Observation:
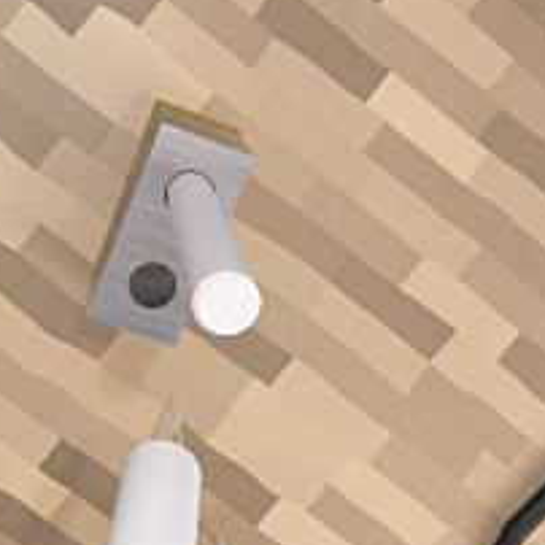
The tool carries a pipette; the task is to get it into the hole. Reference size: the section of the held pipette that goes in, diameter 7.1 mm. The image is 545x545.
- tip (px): [172, 398]
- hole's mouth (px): [152, 285]
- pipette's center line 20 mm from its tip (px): [163, 464]
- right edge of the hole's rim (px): [177, 282]
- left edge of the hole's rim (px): [128, 288]
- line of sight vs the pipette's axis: 28.8°
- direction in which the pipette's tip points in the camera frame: [0.13, -0.30, 0.94]
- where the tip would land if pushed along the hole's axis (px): [152, 256]
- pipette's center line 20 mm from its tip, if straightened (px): [181, 460]

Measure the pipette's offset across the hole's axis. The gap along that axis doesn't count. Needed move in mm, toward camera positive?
-7.5 mm

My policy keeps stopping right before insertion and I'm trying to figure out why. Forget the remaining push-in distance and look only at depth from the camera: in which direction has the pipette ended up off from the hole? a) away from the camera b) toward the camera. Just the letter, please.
b

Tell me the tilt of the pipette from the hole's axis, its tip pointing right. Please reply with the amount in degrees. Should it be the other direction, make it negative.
7.9

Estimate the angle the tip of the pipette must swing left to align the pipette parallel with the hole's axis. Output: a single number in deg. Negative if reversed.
7.9
